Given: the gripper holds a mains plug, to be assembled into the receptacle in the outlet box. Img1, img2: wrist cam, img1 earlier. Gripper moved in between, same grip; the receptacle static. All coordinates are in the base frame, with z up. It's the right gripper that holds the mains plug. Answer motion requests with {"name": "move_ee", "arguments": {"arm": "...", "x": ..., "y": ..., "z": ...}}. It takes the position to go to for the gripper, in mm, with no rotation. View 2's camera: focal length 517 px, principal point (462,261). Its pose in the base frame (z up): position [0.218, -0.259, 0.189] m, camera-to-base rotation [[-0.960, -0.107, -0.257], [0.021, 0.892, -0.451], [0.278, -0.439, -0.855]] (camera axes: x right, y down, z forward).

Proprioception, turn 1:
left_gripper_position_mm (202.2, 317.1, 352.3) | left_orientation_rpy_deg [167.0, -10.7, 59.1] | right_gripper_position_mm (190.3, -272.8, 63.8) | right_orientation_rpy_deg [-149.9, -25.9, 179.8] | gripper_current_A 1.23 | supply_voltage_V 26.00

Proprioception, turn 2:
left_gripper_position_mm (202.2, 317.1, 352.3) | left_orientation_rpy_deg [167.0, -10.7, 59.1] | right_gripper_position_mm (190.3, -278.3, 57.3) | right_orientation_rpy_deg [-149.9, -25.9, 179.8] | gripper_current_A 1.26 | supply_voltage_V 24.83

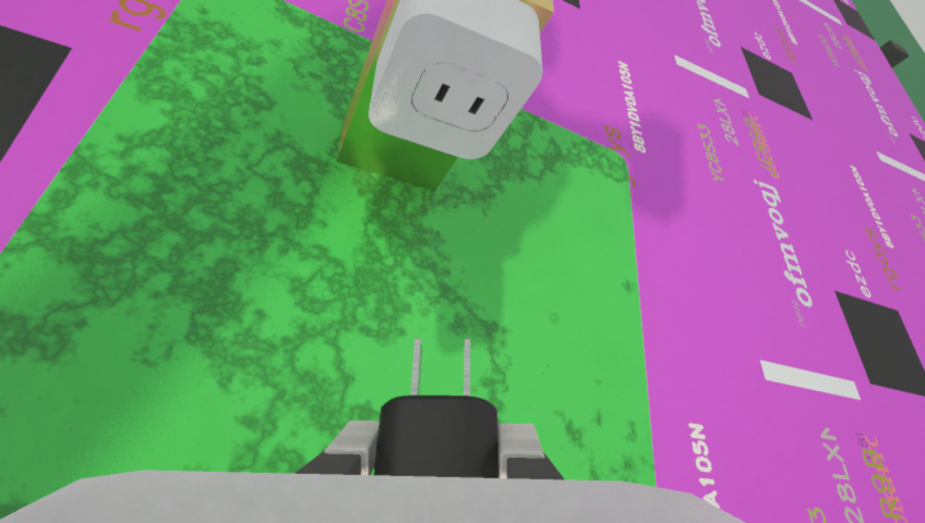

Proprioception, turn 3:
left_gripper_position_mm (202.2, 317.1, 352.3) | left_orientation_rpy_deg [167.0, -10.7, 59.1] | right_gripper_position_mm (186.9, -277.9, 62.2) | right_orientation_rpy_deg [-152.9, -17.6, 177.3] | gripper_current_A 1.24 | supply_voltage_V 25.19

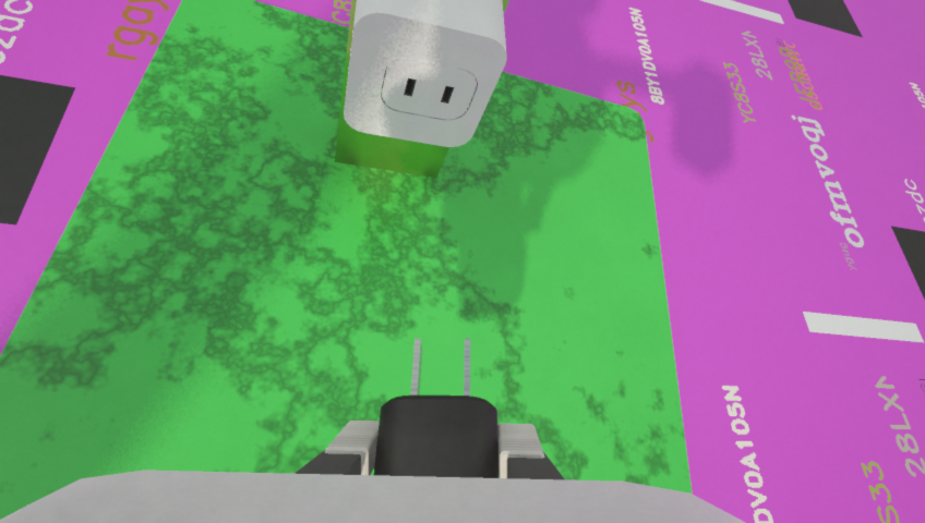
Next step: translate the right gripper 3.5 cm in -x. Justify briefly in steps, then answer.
Now at (186.9, -277.9, 62.2)
Move by (-35.0, 0.0, 0.0)
x: 186.9 - 35.0 = 151.9
y: -277.9 + 0.0 = -277.9
z: 62.2 + 0.0 = 62.2
So: {"name": "move_ee", "arguments": {"arm": "right", "x": 151.9, "y": -277.9, "z": 62.2}}
